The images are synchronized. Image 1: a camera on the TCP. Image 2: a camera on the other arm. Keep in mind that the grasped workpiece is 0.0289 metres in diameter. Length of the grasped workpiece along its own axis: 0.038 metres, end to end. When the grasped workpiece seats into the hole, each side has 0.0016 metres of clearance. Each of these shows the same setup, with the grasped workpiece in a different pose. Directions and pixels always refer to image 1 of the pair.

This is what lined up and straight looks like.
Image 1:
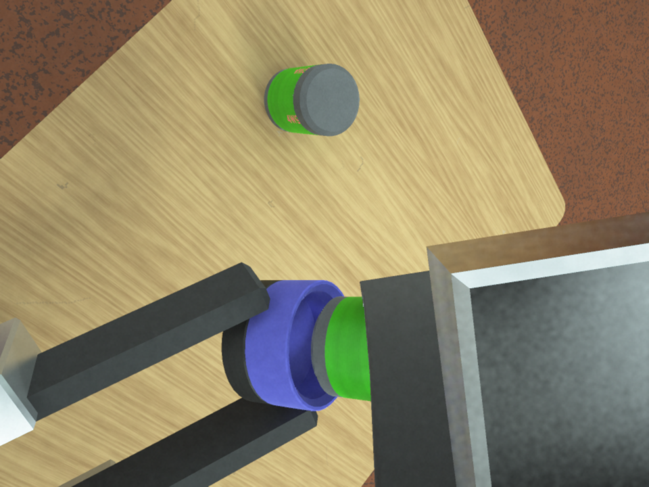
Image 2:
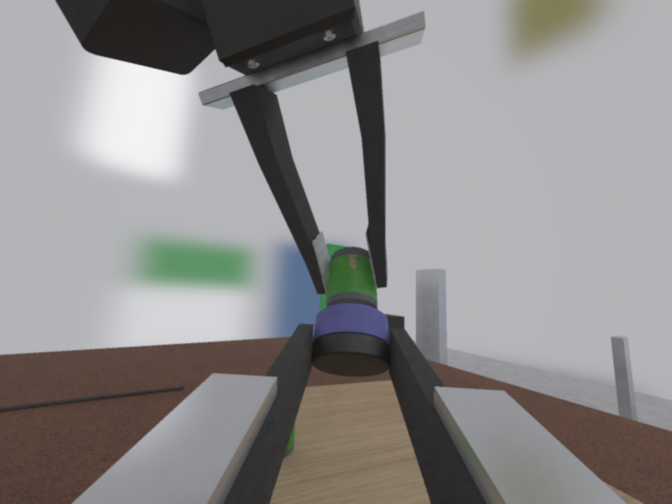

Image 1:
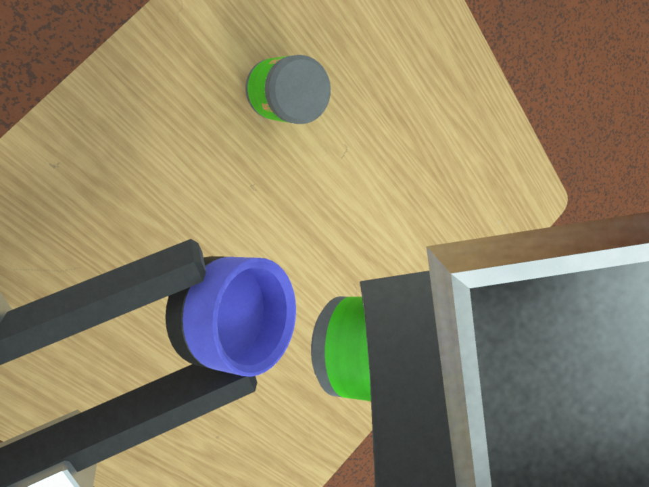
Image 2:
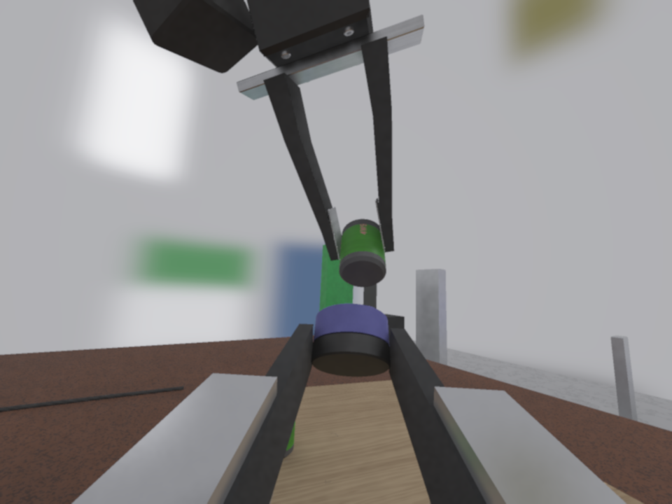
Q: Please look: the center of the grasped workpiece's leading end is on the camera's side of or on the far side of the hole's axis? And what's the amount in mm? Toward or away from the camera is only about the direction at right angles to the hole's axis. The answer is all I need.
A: 3 mm to the far side
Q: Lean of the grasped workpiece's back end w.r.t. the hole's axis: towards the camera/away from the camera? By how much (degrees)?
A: 5° away
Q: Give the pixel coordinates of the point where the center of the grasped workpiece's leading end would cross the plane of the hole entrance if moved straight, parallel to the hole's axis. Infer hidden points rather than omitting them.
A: (262, 334)
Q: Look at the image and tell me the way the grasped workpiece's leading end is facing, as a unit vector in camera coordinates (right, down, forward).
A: [-0.86, 0.04, 0.51]

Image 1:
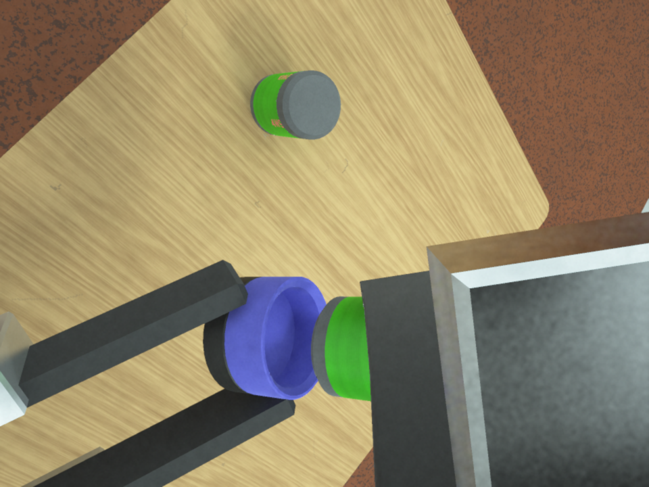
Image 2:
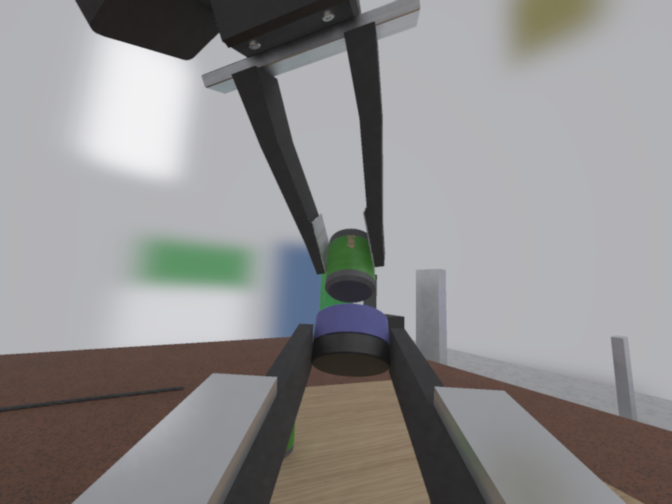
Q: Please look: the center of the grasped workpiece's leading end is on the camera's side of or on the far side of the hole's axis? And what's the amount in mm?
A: 4 mm to the camera's side
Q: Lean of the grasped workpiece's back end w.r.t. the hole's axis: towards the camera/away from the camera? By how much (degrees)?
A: 0°
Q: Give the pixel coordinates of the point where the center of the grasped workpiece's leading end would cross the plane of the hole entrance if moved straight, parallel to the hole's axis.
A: (292, 342)
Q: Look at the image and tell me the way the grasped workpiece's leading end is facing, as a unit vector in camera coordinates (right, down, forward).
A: [-0.86, 0.04, 0.51]

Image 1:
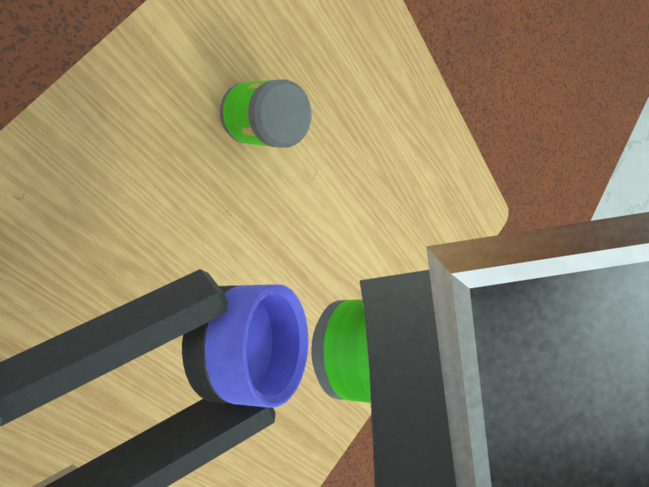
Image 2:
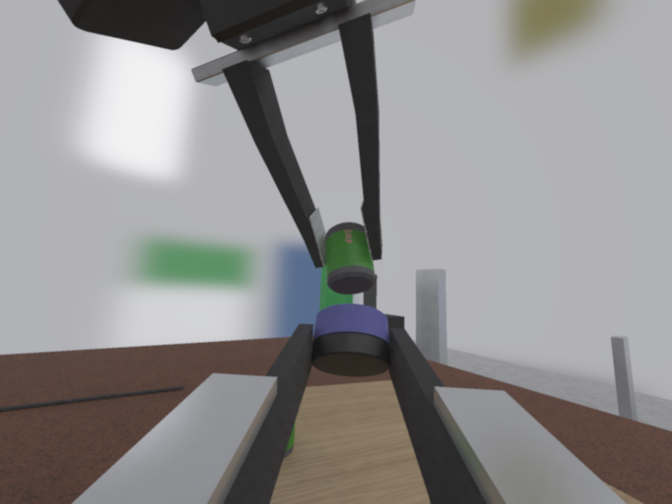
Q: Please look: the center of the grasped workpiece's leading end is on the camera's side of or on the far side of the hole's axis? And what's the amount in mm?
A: 1 mm to the camera's side
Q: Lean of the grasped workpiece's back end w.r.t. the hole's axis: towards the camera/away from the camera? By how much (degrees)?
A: 9° towards
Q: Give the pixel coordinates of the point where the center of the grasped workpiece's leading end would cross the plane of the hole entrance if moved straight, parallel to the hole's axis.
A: (277, 346)
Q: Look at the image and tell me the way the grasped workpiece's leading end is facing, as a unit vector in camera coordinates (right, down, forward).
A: [-0.82, 0.09, 0.57]

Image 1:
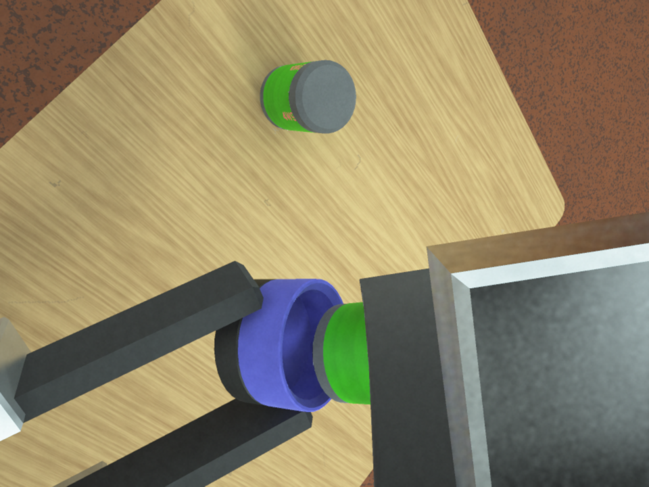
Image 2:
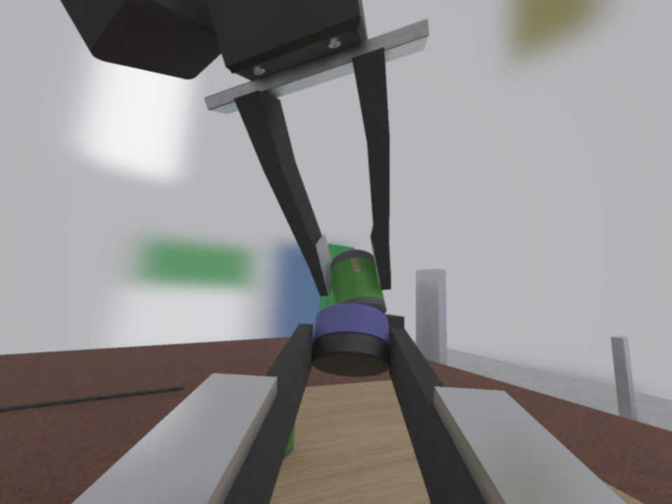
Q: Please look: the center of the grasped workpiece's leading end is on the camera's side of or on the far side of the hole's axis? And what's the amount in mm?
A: 7 mm to the far side
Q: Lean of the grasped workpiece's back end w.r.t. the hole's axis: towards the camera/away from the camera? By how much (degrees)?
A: 9° towards
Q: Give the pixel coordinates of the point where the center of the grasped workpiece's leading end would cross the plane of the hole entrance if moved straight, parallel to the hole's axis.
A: (329, 351)
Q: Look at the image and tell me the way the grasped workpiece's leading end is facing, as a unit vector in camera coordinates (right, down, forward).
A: [-0.77, 0.15, 0.62]
